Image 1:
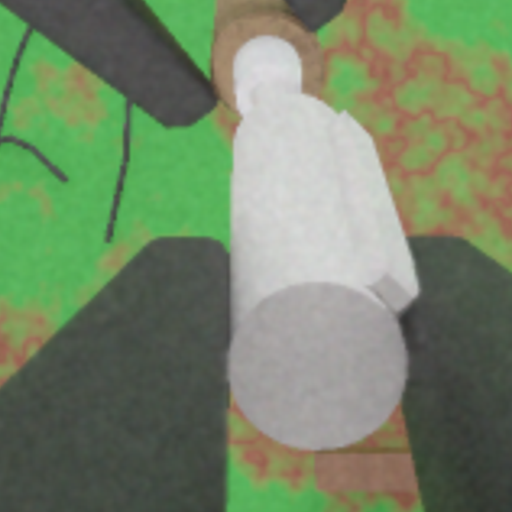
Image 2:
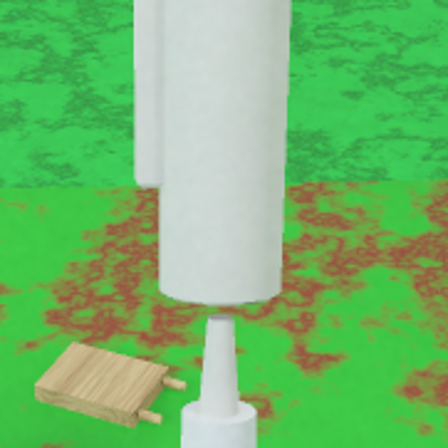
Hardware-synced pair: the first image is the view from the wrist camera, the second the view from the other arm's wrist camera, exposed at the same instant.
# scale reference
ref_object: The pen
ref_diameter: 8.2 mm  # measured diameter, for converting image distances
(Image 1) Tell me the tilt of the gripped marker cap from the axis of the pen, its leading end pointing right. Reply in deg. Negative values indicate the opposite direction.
0
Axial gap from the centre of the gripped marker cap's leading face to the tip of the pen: 1.8 mm
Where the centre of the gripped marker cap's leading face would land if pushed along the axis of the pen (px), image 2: (219, 308)
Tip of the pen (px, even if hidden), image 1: (271, 118)
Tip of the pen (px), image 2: (220, 317)
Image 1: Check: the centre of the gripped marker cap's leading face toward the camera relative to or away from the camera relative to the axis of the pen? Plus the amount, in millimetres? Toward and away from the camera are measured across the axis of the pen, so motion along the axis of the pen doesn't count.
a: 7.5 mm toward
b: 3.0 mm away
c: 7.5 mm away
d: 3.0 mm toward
b
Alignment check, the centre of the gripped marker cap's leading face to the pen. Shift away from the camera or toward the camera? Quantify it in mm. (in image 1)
Toward, 3.0 mm
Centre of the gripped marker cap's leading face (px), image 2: (219, 291)
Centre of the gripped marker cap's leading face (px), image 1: (291, 149)
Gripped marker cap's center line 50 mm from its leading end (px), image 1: (315, 352)
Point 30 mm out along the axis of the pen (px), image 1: (278, 209)
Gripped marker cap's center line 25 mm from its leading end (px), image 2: (224, 27)
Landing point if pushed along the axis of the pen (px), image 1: (290, 144)
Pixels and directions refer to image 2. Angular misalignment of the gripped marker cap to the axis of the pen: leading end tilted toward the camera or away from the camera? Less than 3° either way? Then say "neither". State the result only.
neither
